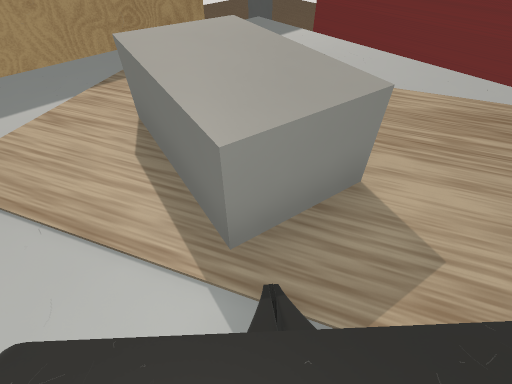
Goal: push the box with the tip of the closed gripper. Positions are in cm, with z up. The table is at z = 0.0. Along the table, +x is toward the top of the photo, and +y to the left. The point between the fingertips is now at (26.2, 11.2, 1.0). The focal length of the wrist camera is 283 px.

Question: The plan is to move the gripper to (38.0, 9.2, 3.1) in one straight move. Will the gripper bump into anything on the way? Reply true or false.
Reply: true

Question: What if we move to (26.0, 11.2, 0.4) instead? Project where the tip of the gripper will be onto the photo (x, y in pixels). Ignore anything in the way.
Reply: (270, 309)

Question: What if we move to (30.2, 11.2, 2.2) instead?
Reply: (269, 218)
